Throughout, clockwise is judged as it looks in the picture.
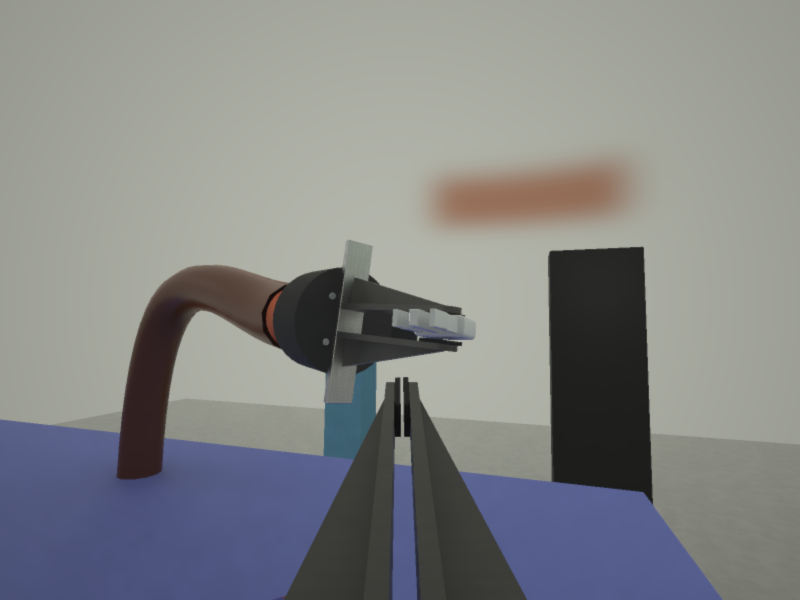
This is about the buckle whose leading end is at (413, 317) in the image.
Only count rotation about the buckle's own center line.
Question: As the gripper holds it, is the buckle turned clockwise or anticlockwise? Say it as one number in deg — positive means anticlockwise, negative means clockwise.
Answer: 5

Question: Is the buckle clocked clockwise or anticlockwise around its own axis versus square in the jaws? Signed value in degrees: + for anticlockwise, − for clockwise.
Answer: 5
